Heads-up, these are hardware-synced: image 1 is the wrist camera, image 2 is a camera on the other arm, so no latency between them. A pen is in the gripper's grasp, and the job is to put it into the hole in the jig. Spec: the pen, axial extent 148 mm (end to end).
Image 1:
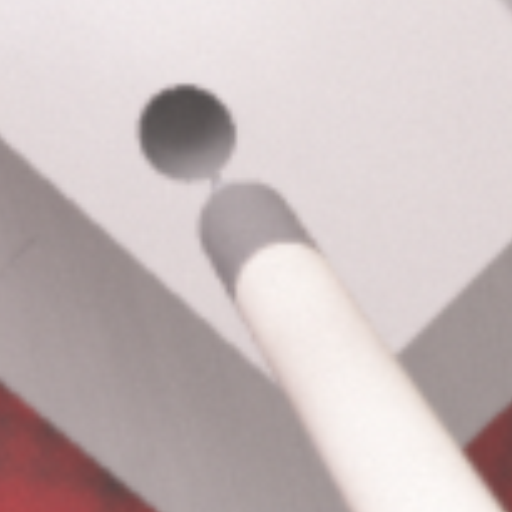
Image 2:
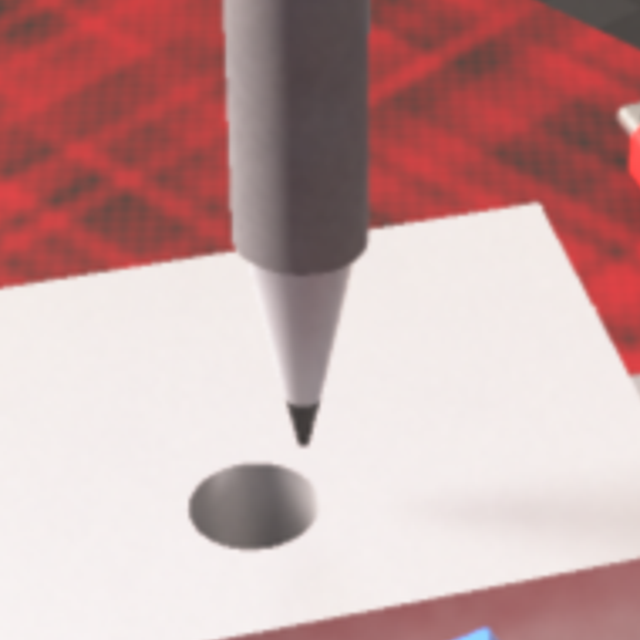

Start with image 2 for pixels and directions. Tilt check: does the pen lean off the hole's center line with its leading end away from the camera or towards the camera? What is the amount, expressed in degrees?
towards, 5°
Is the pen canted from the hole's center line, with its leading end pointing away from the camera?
no
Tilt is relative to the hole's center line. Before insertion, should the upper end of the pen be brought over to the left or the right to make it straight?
left
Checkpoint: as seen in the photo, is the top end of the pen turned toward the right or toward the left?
right
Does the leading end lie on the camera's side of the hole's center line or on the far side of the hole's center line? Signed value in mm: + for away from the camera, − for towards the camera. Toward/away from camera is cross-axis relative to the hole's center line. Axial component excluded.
0.1
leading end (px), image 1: [216, 181]
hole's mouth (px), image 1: [187, 134]
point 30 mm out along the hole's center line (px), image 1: [214, 235]
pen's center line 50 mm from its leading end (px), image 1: [334, 368]
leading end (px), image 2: [303, 443]
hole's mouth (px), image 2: [254, 505]
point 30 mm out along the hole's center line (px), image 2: [220, 104]
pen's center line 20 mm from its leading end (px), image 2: [299, 162]
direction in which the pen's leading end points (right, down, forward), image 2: [-0.05, 0.72, 0.70]
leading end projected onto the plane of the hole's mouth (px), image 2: [307, 501]
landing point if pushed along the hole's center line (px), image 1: [212, 165]
